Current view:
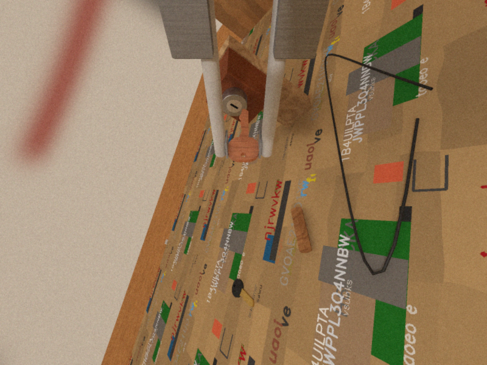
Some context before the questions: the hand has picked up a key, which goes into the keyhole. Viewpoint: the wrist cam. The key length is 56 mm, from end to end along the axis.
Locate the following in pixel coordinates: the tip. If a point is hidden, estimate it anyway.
(243, 109)
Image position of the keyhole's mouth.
(234, 106)
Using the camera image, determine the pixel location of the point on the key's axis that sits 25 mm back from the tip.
(243, 130)
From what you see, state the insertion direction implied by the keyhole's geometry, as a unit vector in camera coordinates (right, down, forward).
[0.00, -0.82, 0.57]
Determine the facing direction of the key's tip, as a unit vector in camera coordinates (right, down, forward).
[0.00, -0.82, 0.57]
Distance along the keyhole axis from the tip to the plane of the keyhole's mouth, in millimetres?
14.7 mm
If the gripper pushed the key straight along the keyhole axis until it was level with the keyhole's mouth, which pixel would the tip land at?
(243, 99)
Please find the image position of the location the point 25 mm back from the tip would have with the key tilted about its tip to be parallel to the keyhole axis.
(243, 130)
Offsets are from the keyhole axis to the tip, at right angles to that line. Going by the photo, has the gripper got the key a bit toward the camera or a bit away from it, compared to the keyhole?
A bit toward the camera, 7.7 mm.
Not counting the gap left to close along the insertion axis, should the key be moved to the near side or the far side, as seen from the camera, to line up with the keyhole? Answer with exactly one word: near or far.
far
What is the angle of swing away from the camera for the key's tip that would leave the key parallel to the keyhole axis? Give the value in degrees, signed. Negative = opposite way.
0
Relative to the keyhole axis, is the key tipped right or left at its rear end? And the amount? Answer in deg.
0 degrees
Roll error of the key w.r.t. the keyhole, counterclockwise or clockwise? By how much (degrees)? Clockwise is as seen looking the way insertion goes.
Unclear from this view: somewhere between 19 degrees counterclockwise and 51 degrees counterclockwise. I'd look again from closer, or from another side.
